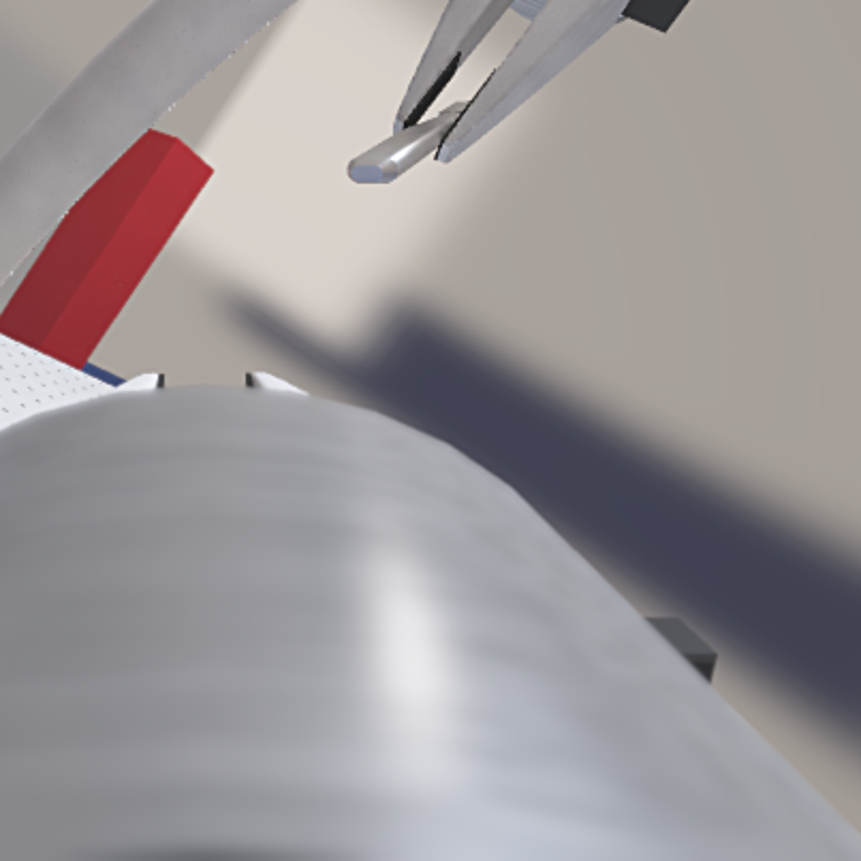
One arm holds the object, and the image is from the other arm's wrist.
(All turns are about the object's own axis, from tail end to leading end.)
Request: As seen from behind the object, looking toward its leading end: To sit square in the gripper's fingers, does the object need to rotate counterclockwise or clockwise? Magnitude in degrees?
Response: counterclockwise, 29°
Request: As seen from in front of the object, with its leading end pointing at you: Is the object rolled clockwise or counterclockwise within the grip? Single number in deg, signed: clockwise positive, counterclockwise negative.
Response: -29
